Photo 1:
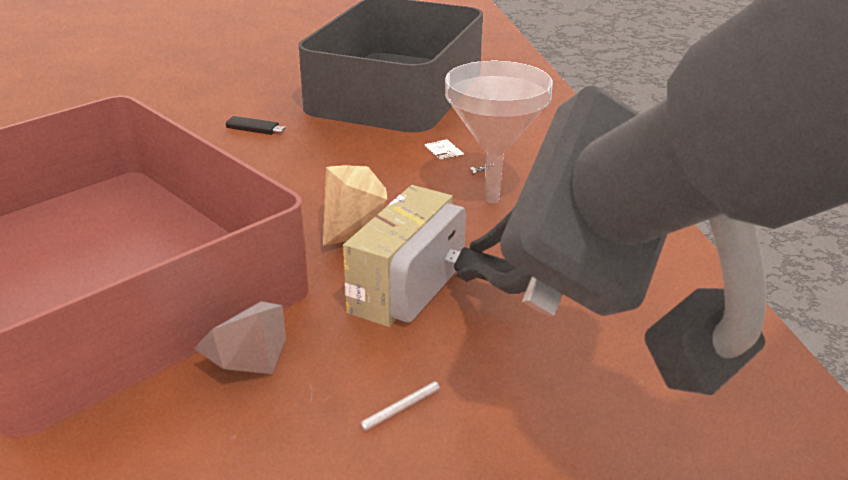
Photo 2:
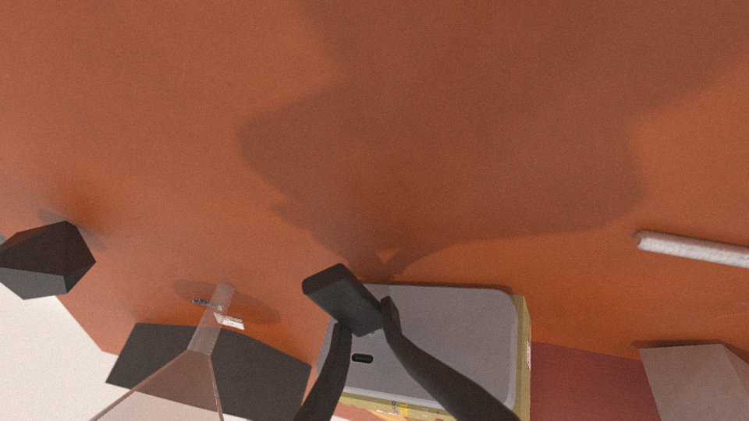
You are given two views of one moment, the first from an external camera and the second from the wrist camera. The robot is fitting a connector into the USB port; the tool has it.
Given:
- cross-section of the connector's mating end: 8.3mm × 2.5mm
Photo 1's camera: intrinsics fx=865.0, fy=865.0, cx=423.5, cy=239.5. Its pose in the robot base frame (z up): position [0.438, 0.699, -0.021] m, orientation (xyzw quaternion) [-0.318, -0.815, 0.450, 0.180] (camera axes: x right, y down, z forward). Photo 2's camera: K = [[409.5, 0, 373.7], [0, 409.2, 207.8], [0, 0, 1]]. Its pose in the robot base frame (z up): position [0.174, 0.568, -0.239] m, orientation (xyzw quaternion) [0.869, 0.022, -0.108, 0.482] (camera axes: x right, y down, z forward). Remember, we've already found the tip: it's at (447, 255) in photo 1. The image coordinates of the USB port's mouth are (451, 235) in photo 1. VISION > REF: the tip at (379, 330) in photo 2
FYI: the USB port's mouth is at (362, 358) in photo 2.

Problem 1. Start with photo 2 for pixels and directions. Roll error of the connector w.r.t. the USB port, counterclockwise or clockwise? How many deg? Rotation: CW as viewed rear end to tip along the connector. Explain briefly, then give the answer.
Across its tip, its midline runs from (369, 335) to (389, 326)
Matched to the USB port, that would run from (369, 329) to (390, 331)
So it's rolled about 29° counterclockwise
Answer: Counterclockwise, 29 degrees
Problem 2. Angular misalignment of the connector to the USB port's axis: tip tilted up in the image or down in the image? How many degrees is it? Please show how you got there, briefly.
Tip at (379, 330)
30 mm back along its center line: (345, 299)
If it were straight, that would be at (343, 298)
The difference has a component of 0.6 px down in the image
At about 3.02 px/mm, that's 0.6 / 3.02 = 0.2 mm
Its rear end leans asin(0.2 / 30) = 0° that way
Answer: 0 degrees
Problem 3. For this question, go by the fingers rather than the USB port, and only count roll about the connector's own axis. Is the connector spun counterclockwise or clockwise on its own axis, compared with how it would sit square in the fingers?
Clockwise
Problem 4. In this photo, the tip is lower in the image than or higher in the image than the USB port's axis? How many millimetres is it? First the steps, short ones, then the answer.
Tip at (379, 330), USB port at (362, 358)
Gap along the axis ≈ 0.2 mm
Pushed straight in, it lands at (380, 331)
Its miss has a component of 24.8 px up in the image
Scale that way ≈ 2.78 px/mm
Offset = 24.8 / 2.78 = 8.9 mm
Answer: Higher, 8.9 mm
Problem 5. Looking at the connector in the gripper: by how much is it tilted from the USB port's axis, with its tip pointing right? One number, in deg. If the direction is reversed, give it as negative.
-1
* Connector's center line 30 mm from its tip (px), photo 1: (497, 270)
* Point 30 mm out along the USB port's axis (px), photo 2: (321, 330)
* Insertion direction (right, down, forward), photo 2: [0.39, 0.55, 0.74]
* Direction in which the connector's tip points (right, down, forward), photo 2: [0.36, 0.55, 0.75]
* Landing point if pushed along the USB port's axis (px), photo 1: (447, 255)
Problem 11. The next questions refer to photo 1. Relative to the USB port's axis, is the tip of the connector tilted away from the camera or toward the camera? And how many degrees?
Away, 1 degree
